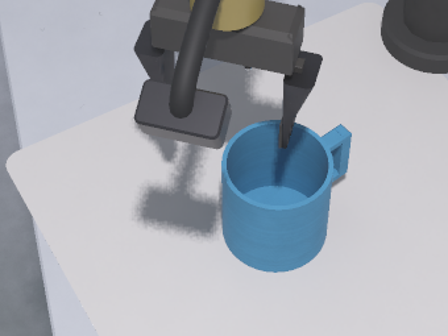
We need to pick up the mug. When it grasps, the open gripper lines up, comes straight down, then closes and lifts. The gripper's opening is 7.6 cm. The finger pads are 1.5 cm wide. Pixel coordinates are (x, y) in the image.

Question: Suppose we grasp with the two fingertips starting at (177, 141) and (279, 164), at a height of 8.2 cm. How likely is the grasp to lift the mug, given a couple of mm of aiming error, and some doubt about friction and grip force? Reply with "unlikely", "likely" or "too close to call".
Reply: too close to call
